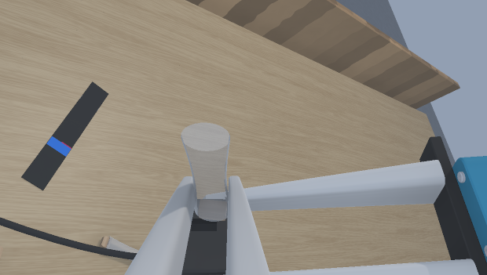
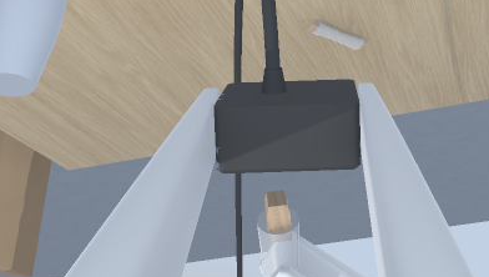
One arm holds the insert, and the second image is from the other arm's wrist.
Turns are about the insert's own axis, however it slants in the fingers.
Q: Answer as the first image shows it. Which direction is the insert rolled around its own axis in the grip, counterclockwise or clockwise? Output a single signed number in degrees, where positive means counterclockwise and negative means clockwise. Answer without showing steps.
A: -7

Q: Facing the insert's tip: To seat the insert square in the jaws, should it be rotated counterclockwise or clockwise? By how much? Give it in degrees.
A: clockwise, 7°
